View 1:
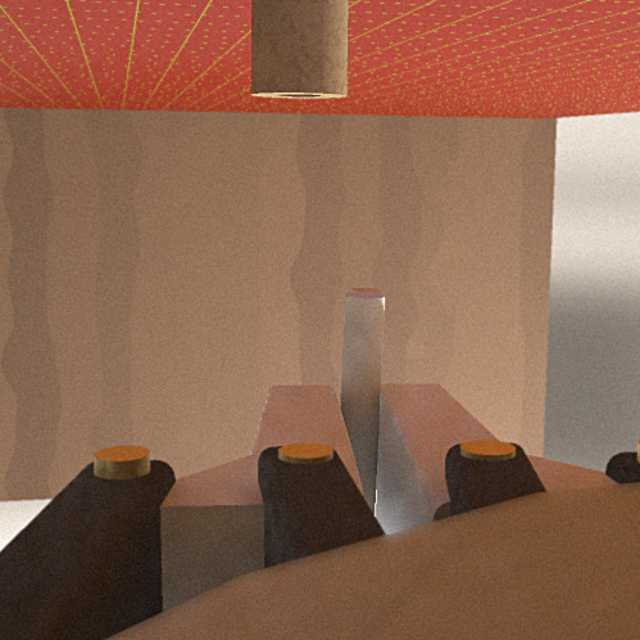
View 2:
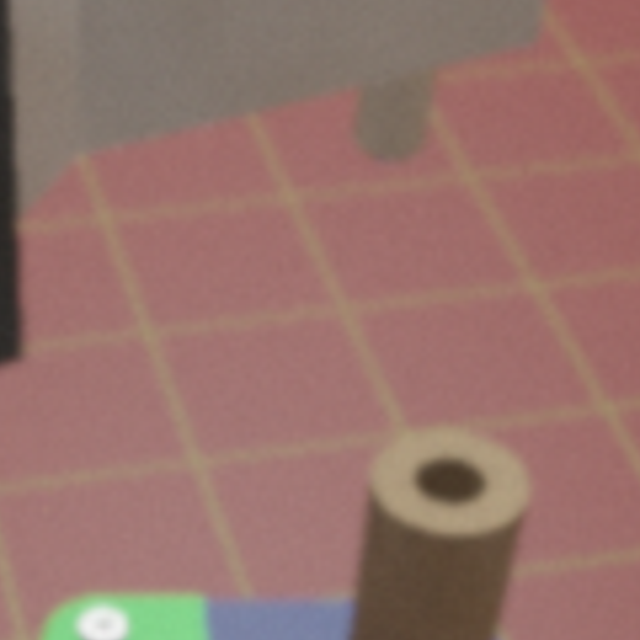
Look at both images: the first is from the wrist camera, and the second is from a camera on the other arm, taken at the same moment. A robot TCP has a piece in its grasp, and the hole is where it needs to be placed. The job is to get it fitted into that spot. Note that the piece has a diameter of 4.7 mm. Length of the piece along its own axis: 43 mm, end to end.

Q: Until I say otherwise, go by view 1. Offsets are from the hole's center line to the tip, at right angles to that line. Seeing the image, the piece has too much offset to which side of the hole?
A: The right
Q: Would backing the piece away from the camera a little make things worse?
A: No
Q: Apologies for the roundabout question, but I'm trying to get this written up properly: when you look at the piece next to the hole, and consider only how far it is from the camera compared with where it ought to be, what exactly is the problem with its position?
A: It's too close to the camera
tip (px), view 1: [365, 289]
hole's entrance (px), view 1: [298, 95]
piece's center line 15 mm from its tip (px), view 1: [359, 413]
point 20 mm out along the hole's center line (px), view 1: [297, 263]
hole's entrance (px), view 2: [450, 480]
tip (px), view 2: [387, 148]
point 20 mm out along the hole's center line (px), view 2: [494, 237]
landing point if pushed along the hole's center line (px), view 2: [351, 427]
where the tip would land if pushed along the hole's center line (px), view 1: [368, 94]
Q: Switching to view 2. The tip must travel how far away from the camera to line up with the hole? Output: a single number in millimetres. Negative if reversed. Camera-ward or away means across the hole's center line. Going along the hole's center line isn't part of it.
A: -5
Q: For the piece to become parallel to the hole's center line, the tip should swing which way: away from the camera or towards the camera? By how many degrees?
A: 1° towards
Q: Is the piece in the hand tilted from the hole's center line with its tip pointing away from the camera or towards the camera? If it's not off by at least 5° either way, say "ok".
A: ok
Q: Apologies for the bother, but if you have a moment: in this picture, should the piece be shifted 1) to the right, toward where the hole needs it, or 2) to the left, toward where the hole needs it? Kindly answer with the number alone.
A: 1
